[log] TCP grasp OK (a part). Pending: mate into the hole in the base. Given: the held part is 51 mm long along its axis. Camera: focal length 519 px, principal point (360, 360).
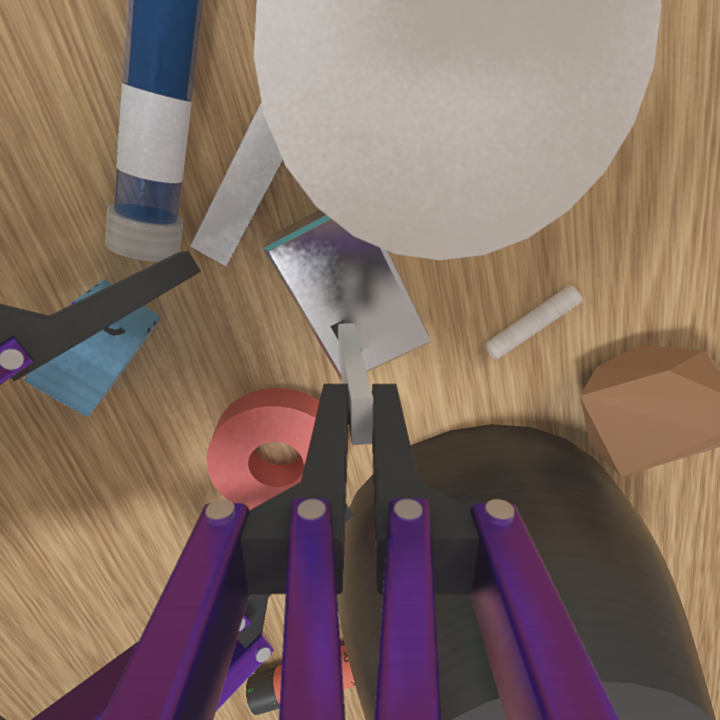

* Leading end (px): (346, 341)
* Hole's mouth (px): (346, 338)
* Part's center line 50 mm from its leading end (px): (361, 420)
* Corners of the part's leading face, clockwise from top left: (338, 323), (354, 323), (354, 359), (339, 359)
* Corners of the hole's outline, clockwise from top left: (329, 326), (344, 319), (362, 351), (347, 357)
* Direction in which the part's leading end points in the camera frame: [-0.10, -0.41, 0.91]
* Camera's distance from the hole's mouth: 17.1 cm
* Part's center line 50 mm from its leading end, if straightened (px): (349, 427)
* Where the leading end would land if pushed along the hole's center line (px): (346, 338)

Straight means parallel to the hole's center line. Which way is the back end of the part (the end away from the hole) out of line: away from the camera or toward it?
Toward it

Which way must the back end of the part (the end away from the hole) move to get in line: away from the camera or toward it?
Away from the camera

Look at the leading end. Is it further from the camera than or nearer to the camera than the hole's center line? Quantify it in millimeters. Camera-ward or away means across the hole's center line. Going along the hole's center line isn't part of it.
0 mm

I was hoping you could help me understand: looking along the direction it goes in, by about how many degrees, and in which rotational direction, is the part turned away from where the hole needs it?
27° clockwise

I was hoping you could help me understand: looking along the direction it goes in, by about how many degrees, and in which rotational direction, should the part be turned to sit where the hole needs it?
27° counterclockwise

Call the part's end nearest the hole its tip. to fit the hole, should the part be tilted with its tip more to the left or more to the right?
right
